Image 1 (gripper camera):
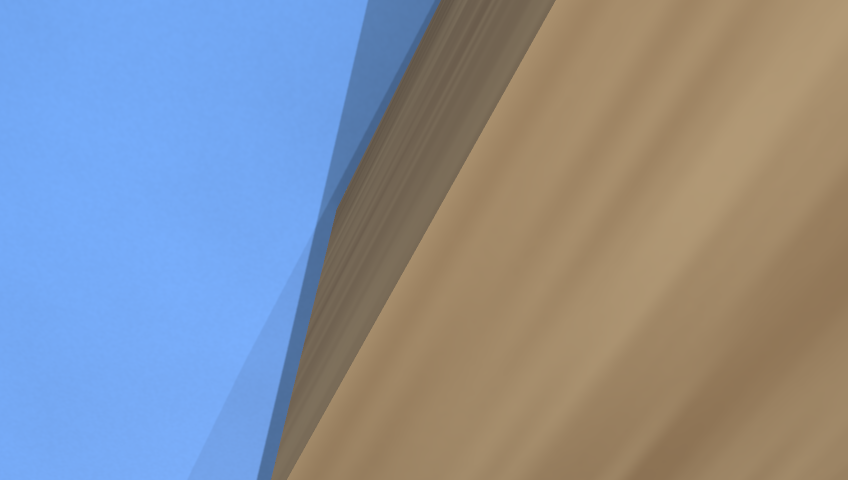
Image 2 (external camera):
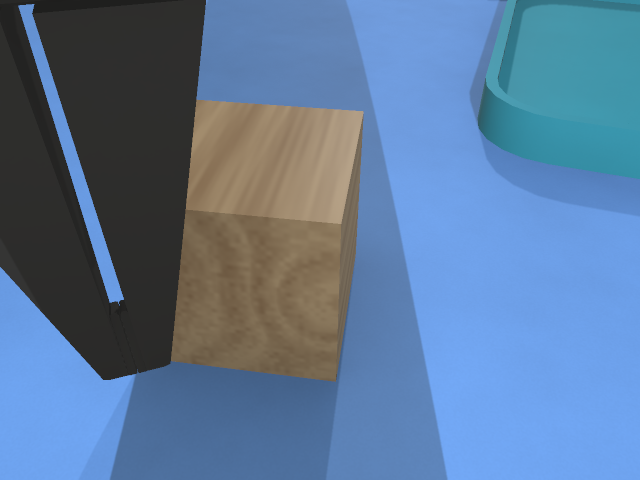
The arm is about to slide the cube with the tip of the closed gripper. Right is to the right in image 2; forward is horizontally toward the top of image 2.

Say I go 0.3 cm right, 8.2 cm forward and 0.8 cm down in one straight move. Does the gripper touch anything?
Yes.
